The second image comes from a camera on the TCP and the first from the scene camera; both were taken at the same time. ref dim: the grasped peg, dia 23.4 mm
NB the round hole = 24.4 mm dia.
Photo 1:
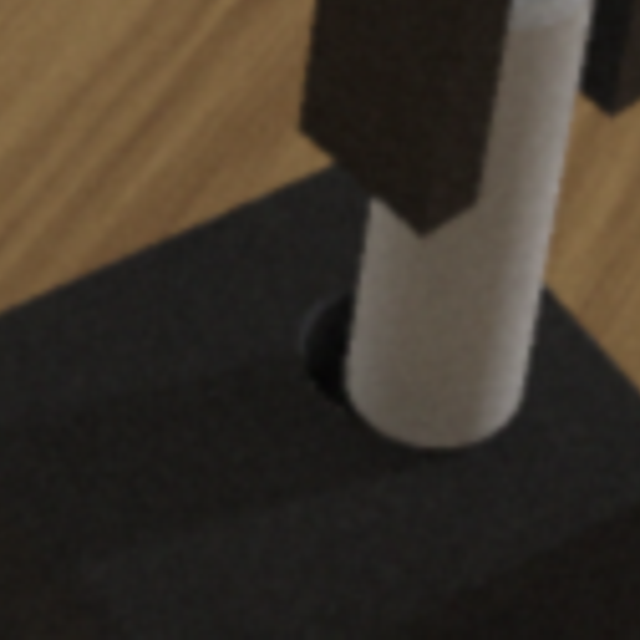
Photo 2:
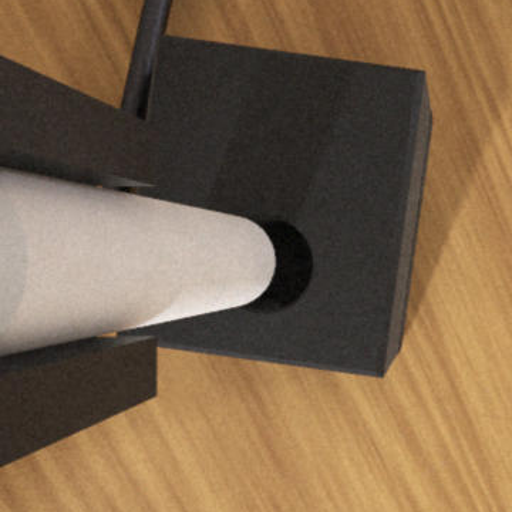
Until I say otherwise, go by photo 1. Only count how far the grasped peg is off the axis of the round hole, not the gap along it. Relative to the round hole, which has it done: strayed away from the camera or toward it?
toward
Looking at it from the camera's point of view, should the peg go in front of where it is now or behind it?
behind
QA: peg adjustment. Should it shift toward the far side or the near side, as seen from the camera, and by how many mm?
Far side, 6 mm
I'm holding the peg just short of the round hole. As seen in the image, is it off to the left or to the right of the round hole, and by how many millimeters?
To the right, 6 mm
